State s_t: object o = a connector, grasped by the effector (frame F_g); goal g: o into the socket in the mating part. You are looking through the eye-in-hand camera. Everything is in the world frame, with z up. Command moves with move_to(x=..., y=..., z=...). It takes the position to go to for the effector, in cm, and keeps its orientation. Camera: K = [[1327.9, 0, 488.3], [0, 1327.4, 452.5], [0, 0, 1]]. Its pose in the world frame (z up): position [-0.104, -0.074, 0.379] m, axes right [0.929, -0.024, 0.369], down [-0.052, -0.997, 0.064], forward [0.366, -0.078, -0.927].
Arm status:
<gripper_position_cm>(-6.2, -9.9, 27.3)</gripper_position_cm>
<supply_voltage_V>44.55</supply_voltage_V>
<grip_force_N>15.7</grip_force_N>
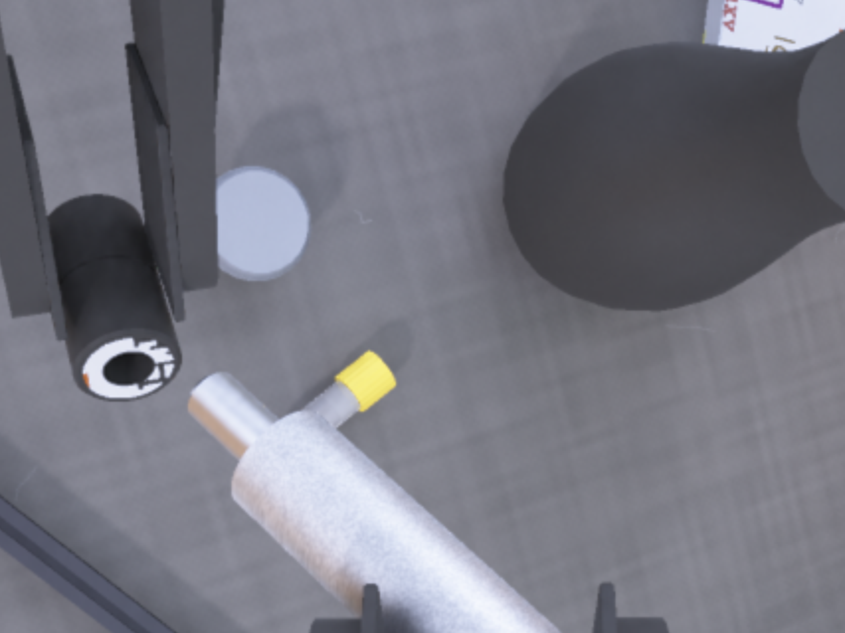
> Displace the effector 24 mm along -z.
move_to(x=-6.2, y=-9.9, z=24.9)
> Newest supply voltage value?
44.55 V
